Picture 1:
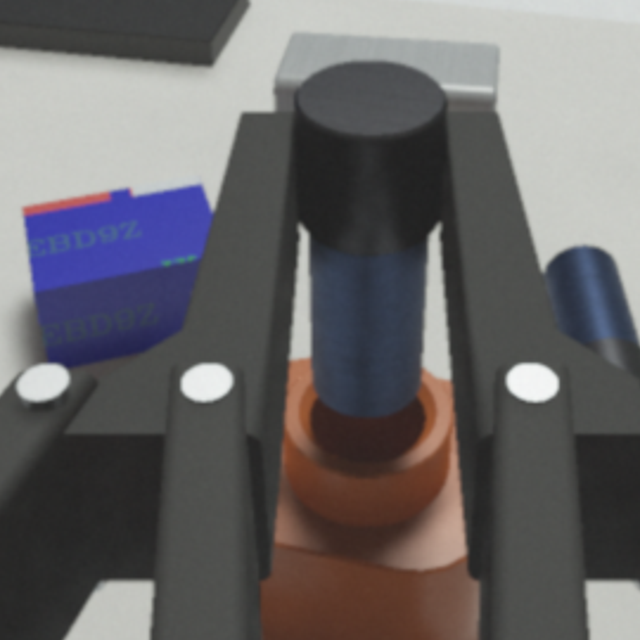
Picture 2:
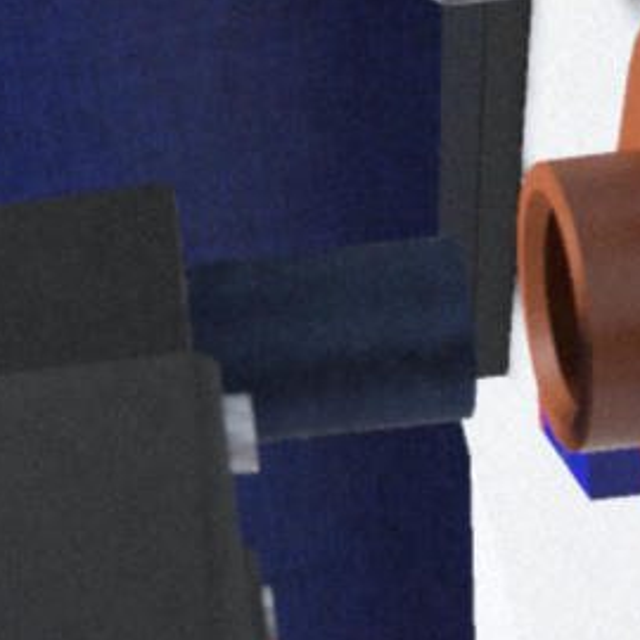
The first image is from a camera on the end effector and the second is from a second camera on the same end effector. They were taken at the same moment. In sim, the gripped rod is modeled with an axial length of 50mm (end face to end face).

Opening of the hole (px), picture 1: (367, 409)
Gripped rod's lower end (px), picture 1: (366, 376)
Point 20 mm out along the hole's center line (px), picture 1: (368, 315)
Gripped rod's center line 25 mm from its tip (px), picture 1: (368, 249)
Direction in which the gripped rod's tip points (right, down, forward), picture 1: [-0.01, 0.83, 0.56]
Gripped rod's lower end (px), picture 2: (458, 327)
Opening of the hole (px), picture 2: (549, 307)
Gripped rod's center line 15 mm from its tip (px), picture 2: (296, 345)
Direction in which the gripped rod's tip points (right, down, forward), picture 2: [0.99, -0.11, -0.08]
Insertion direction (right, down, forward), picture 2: [0.99, -0.12, -0.08]
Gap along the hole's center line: 8.6 mm
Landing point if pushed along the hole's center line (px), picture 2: (552, 316)
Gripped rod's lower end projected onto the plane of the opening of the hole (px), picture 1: (366, 415)
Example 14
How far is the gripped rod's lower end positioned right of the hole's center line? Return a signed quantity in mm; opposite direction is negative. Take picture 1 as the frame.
-0.2
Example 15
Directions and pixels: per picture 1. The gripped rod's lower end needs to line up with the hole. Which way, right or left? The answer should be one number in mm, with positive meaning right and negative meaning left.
0.2
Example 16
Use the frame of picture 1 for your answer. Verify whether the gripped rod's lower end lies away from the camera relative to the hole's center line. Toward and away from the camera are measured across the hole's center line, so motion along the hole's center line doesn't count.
No
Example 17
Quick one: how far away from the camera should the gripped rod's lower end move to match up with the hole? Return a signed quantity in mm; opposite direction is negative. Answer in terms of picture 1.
1.2
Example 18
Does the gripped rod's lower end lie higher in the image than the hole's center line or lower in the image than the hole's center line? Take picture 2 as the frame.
Lower
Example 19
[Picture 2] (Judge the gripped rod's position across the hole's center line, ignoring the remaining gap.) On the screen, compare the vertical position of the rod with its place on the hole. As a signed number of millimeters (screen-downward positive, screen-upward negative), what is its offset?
+0.8 mm
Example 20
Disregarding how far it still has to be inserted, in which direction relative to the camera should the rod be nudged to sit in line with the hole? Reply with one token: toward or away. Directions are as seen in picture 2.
away
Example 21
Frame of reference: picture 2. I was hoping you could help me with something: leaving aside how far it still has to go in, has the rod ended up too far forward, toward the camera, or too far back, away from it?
forward
